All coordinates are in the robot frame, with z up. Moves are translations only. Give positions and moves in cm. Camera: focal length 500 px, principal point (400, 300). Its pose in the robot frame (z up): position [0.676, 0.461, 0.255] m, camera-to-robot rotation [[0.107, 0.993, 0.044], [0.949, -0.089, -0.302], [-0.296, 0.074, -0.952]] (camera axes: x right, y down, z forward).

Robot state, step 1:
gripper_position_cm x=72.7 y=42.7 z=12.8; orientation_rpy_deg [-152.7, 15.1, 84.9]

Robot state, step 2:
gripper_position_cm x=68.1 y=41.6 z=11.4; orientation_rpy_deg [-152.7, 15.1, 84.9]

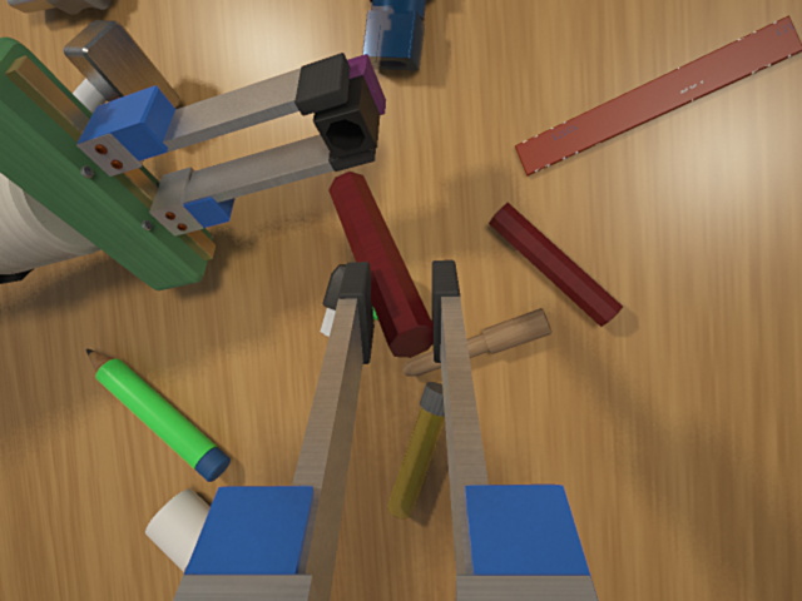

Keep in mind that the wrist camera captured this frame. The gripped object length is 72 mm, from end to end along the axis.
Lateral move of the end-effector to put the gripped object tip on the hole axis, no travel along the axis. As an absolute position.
x=67.8 y=41.5 z=11.8
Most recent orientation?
[-152.7, 15.1, 84.9]
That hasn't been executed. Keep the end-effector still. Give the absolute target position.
x=68.1 y=41.6 z=11.4
